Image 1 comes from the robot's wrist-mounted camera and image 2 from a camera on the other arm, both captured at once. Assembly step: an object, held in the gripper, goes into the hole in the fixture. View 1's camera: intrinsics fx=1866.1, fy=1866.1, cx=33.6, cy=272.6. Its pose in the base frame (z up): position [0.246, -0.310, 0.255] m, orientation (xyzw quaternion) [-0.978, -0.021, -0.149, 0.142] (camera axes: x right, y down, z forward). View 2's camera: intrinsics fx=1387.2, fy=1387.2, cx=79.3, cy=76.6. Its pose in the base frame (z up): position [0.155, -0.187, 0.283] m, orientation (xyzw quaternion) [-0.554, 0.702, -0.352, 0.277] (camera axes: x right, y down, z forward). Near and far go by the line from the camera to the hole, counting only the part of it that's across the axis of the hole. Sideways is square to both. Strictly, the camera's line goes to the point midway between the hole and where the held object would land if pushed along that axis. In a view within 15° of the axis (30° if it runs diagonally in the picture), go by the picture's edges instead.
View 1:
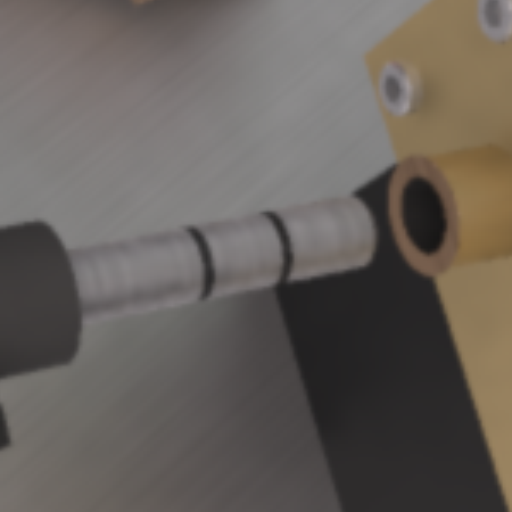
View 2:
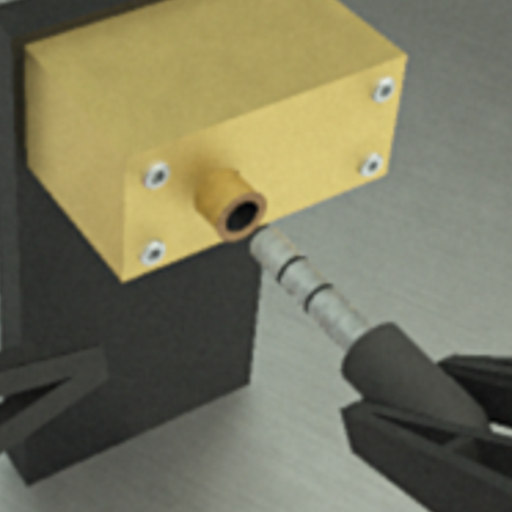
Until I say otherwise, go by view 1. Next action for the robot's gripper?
It's lined up and straight, so slide it straight in.
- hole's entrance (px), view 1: (423, 215)
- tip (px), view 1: (363, 229)
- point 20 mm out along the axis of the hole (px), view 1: (224, 255)
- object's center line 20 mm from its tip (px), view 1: (159, 270)
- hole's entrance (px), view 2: (241, 216)
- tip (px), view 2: (261, 238)
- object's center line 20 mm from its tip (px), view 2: (332, 311)
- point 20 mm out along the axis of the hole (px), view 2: (310, 287)
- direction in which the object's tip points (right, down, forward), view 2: [-0.49, -0.52, 0.70]
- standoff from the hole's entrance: 6.1 mm
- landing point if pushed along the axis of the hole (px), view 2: (241, 218)
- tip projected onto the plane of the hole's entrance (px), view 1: (421, 217)
